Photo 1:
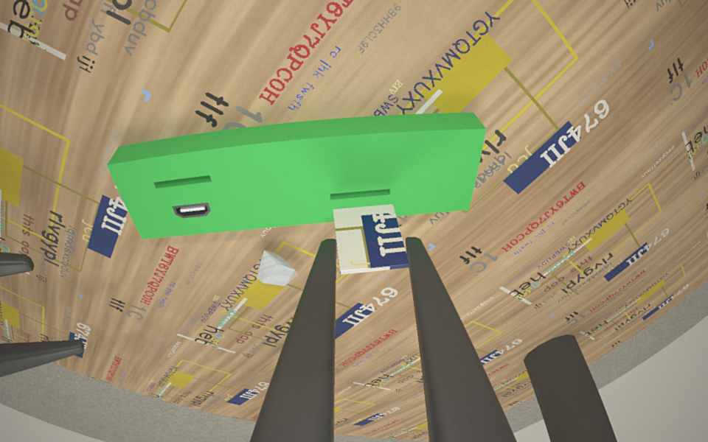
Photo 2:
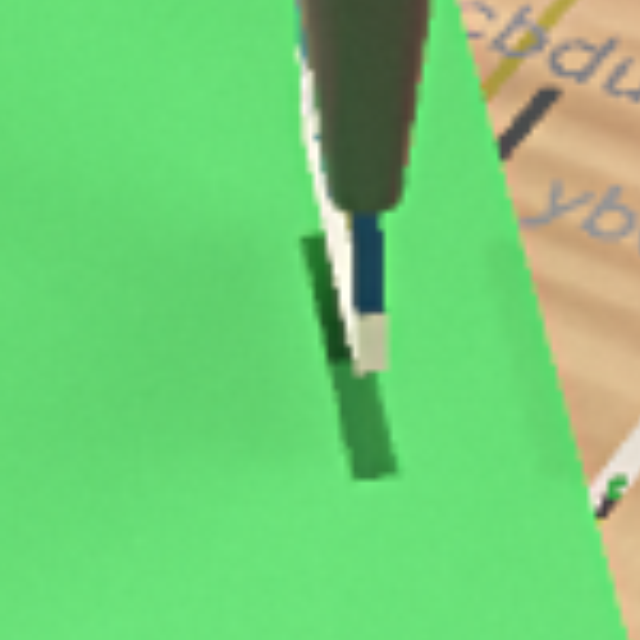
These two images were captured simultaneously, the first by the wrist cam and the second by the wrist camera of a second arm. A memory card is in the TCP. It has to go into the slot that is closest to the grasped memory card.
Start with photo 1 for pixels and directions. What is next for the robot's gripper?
It's lined up and straight, so slide it straight in.
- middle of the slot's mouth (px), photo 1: (360, 194)
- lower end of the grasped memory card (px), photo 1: (363, 208)
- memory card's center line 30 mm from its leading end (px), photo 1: (374, 265)
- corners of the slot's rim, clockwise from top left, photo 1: (330, 194), (390, 189), (389, 195), (330, 200)
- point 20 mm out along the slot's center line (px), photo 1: (366, 227)
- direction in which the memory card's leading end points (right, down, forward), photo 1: [-0.11, -0.68, 0.72]
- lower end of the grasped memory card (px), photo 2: (344, 252)
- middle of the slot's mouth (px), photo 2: (349, 348)
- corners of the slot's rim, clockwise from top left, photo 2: (300, 232), (344, 227), (399, 471), (354, 477)
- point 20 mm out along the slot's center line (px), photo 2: (336, 116)
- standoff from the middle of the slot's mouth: 8.6 mm
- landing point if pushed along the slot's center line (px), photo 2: (349, 348)
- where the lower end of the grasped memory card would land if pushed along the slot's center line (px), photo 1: (360, 195)
